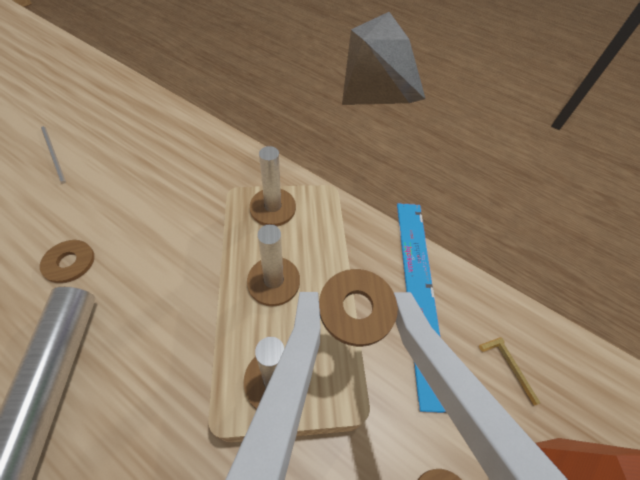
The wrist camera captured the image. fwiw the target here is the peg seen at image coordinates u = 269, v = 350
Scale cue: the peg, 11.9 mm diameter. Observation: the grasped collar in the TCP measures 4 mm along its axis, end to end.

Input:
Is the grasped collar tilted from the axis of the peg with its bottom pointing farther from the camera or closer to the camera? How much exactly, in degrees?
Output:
2° farther
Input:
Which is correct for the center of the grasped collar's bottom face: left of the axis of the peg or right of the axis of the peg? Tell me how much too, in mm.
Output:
34.1 mm right
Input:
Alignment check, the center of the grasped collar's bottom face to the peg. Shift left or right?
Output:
Left
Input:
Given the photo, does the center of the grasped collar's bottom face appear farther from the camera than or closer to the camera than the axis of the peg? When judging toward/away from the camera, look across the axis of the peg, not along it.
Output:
Farther
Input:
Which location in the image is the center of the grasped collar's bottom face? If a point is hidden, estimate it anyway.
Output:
(357, 307)
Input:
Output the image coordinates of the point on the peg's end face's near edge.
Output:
(267, 365)
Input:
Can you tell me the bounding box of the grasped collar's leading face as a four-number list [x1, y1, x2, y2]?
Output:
[318, 273, 395, 346]
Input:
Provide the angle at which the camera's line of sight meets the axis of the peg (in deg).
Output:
17
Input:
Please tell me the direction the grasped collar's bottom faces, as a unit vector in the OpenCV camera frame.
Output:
[-0.04, 0.55, 0.83]
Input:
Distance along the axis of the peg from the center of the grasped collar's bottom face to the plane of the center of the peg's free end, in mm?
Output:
10.5 mm
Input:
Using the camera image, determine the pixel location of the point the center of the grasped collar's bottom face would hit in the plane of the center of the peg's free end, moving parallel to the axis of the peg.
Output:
(353, 317)
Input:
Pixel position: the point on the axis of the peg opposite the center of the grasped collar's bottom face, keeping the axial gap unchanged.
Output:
(268, 342)
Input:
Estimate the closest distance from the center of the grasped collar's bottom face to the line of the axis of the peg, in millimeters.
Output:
39.2
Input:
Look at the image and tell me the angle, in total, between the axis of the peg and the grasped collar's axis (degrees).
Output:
2
